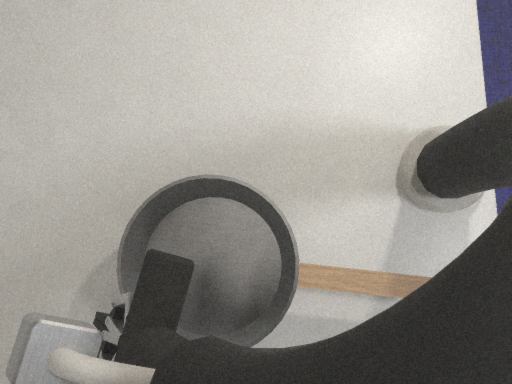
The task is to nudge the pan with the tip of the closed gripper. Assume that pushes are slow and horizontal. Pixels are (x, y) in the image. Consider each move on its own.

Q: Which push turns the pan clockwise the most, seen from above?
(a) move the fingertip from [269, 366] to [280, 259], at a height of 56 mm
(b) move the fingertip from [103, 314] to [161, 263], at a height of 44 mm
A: (b)
